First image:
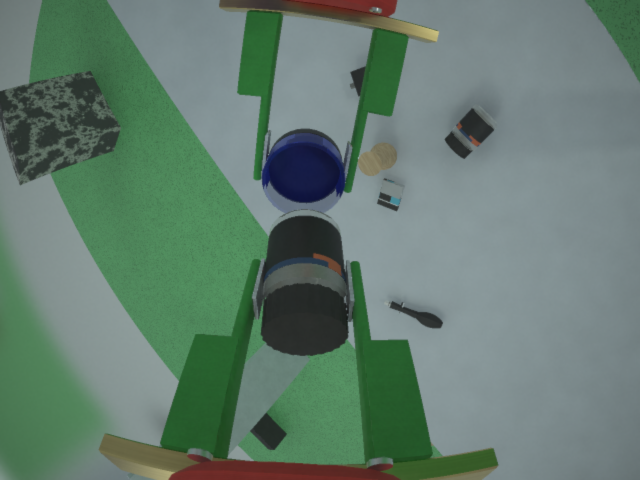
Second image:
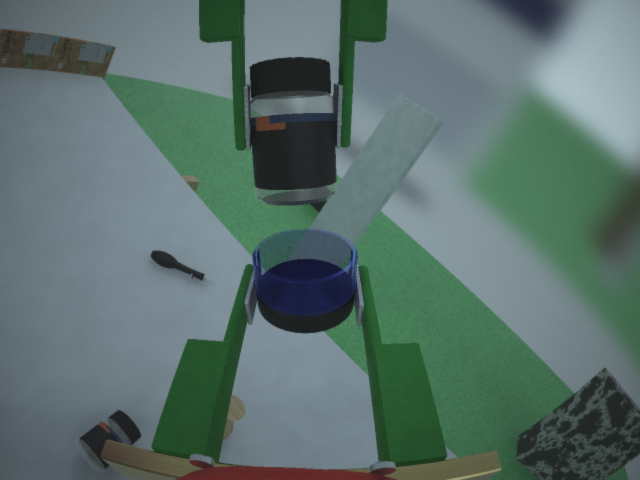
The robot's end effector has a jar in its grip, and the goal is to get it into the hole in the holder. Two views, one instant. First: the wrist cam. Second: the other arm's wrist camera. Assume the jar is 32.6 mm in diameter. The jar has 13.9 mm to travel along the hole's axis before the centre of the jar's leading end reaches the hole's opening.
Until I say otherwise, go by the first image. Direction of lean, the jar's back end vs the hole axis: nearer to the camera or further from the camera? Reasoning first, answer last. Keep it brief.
Leading end at (305, 234)
50 mm back along its center line: (304, 329)
If it were straight, that would be at (300, 315)
The difference has a component of 14.9 px further from the camera
At about 1.89 px/mm, that's 14.9 / 1.89 = 7.9 mm
Its back end leans asin(7.9 / 50) = 9° that way, so its leading end points nearer to the camera
Answer: Further

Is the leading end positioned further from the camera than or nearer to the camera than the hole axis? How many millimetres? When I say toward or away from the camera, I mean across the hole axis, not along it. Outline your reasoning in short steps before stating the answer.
The first image: leading end at (305, 234), hole at (303, 181)
The second image: leading end at (296, 197), hole at (305, 251)
Let g be the gap along the axis, d the offset away from the first image's camera, and s the offset to the right in the first image
s ≈ 2.8 mm
In the first image it looks 23.7 mm out along the axis: 0.41 g + 0.91 d - 0.02 s = 23.7
In the second image it looks 22.0 mm out along the axis: 0.86 g + 0.51 d - 0.01 s = 22.0
Solving: g = 13.8 mm, d = 19.9 mm
Answer: Further, 19.9 mm

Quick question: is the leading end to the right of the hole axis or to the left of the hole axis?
Right

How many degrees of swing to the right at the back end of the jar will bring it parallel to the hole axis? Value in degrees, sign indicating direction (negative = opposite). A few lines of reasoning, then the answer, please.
Leading end at (305, 234)
50 mm back along its center line: (304, 329)
If it were straight, that would be at (300, 315)
The difference has a component of 5.9 px to the right
At about 2.89 px/mm, that's 5.9 / 2.89 = 2.0 mm
Its back end leans asin(2.0 / 50) = 2° that way, so its leading end points to the left
Answer: -2
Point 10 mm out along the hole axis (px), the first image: (302, 191)
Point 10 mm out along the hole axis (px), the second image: (304, 227)
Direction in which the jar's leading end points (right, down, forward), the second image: [0.04, 0.94, 0.33]
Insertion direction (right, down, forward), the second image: [-0.01, 0.88, 0.47]
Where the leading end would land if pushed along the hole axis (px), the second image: (297, 228)
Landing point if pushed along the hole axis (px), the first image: (306, 218)
